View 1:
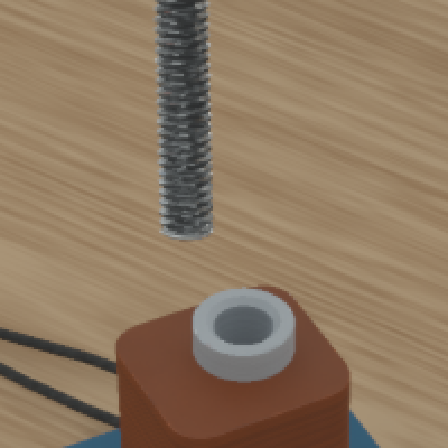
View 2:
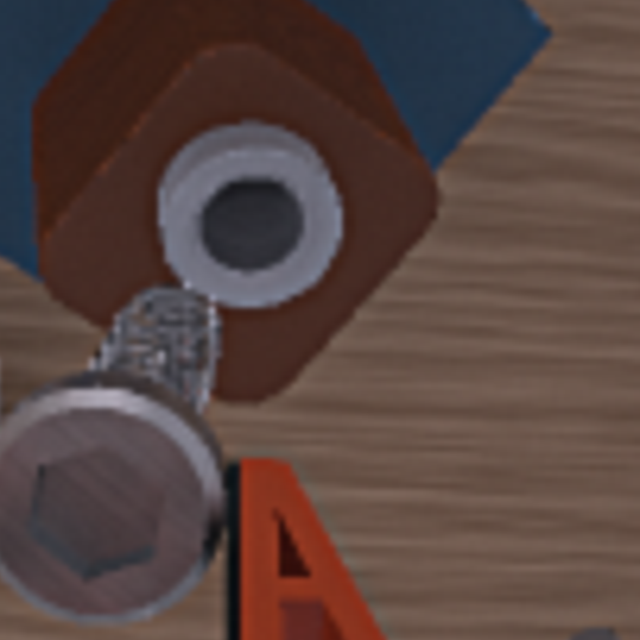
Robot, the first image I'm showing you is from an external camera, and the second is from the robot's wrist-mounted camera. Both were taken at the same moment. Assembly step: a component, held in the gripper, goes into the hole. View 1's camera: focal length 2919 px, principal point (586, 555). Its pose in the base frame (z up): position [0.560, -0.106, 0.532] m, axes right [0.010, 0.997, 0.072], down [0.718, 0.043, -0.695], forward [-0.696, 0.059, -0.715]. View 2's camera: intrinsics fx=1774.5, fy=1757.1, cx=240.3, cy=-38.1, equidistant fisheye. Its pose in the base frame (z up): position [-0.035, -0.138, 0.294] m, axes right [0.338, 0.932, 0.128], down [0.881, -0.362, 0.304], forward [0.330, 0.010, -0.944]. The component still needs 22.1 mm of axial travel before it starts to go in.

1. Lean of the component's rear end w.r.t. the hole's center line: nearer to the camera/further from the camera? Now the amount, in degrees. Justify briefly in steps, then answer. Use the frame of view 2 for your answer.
Tip at (170, 332)
50 mm back along its center line: (128, 434)
If it were straight, that would be at (223, 602)
The difference has a component of 161.7 px nearer to the camera
At about 9.02 px/mm, that's 161.7 / 9.02 = 17.9 mm
Its rear end leans asin(17.9 / 50) = 21° that way, so its tip points further from the camera
So: nearer, 21 degrees

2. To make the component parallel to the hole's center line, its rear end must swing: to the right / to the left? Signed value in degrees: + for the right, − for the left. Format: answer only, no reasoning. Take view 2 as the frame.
5
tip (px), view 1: (186, 232)
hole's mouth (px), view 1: (243, 320)
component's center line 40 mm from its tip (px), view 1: (182, 53)
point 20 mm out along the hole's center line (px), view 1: (242, 251)
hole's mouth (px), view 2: (253, 230)
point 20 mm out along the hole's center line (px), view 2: (277, 306)
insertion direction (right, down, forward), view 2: [-0.13, -0.30, 0.94]
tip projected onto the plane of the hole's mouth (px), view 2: (154, 246)
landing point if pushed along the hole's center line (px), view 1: (189, 309)

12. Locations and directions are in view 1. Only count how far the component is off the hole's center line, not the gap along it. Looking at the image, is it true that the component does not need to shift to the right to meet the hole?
No

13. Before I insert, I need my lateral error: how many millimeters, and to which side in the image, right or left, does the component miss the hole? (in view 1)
11.9 mm, left
